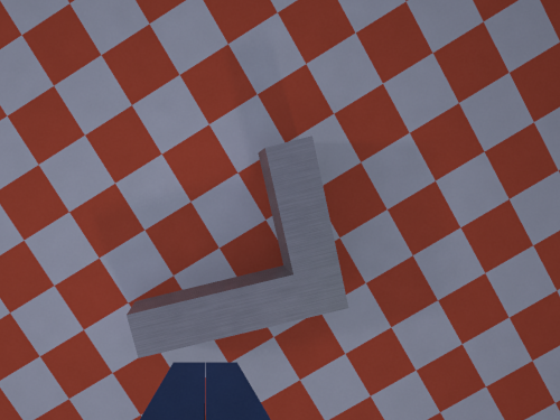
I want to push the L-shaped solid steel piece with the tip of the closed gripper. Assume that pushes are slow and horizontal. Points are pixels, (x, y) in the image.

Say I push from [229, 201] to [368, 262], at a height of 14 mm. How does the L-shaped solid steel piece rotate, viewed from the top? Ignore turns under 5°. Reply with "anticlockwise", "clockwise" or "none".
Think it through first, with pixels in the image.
In the image, it goes mostly right.
The center of mass is at [257, 268].
The push's line passes above the center of mass.
Pushing right, above the center of mass, turns it clockwise.
Answer: clockwise
